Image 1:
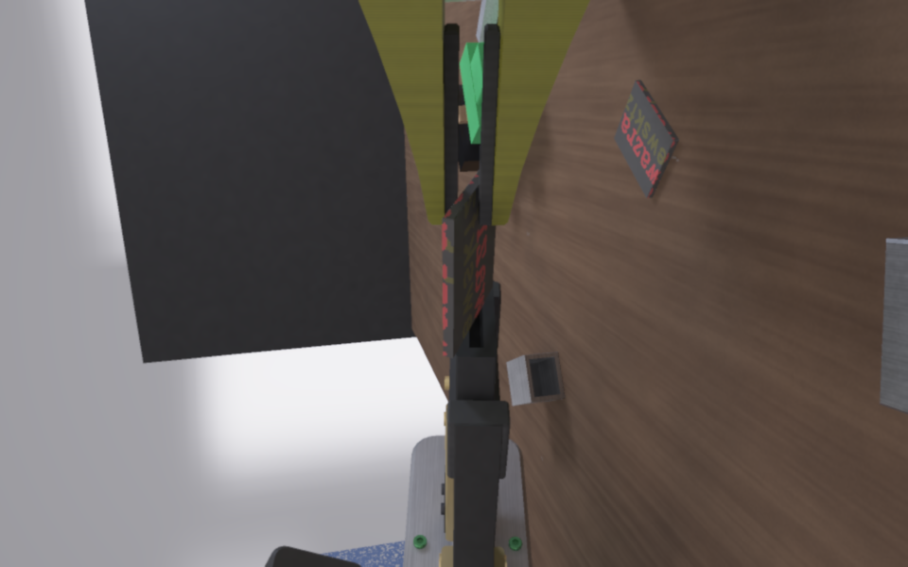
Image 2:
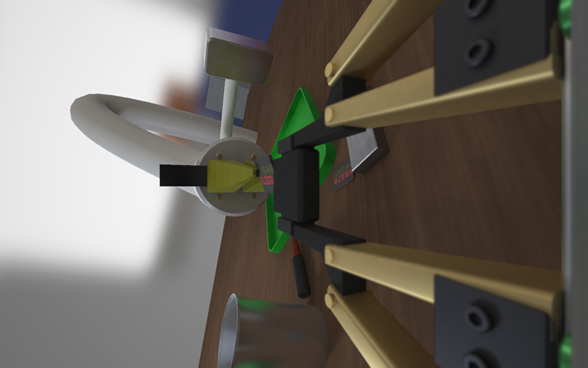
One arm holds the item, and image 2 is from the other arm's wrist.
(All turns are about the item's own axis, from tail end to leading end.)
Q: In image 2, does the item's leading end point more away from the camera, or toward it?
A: toward

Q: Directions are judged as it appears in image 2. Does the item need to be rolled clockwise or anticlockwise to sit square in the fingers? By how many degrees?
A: clockwise, 21°

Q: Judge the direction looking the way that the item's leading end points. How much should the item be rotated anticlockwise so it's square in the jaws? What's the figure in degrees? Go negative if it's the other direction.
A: 21

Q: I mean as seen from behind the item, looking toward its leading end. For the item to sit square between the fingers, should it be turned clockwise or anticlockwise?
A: anticlockwise

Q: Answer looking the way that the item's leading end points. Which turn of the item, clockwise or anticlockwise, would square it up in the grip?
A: anticlockwise
